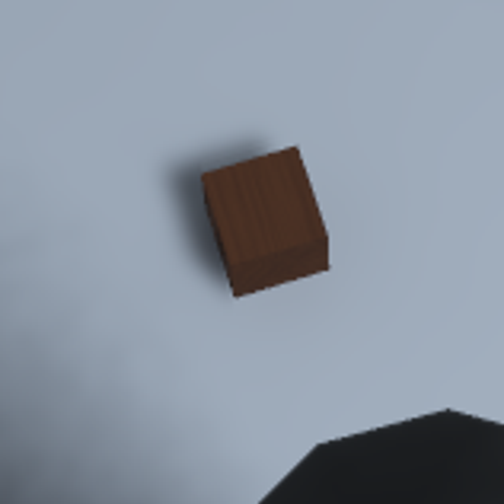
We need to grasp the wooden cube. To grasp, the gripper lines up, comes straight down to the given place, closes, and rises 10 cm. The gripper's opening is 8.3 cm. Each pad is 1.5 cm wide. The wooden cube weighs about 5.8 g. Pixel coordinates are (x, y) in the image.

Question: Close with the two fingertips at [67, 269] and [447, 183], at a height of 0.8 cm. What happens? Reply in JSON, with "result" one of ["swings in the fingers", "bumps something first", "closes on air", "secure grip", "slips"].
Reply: {"result": "secure grip"}
